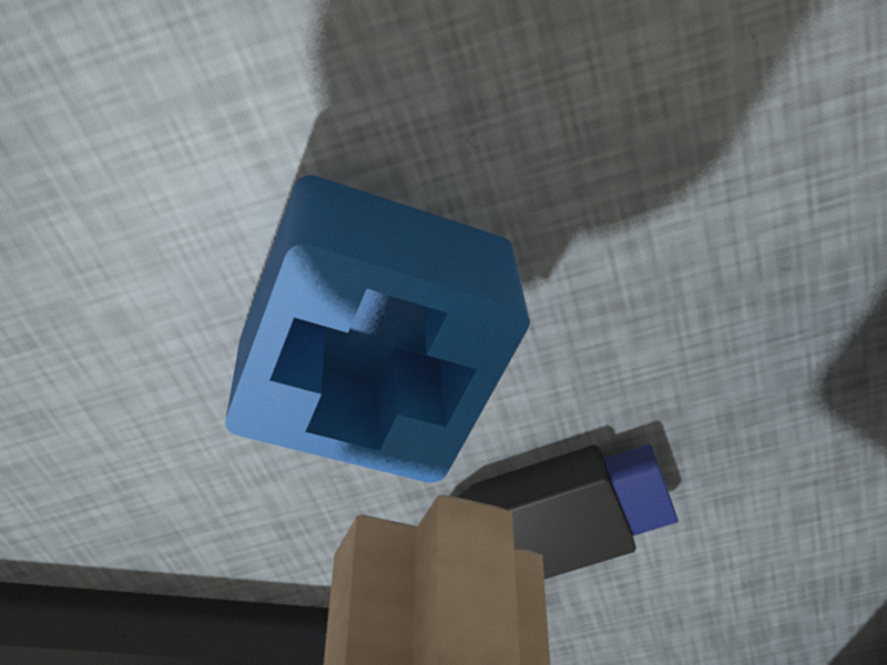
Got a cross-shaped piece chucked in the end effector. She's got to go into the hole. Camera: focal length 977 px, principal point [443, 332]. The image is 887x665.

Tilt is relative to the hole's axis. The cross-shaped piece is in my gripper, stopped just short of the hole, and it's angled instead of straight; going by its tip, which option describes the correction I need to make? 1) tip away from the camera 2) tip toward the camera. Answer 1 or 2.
1
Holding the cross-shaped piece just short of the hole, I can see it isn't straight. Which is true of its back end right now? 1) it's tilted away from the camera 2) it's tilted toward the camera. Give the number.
1
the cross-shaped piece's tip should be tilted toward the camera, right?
no
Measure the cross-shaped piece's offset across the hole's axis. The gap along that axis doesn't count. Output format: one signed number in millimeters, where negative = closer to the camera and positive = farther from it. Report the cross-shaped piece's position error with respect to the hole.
10.2
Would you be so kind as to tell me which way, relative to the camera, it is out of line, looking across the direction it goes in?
Away from the camera
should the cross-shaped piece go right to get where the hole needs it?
no
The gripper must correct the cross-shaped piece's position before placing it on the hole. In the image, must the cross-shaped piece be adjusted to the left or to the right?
To the left
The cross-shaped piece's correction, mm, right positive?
-7.5 mm
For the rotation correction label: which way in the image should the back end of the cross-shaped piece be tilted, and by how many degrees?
Right, 4.0°
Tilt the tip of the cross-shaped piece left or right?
Left
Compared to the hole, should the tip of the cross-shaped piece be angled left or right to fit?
Left.
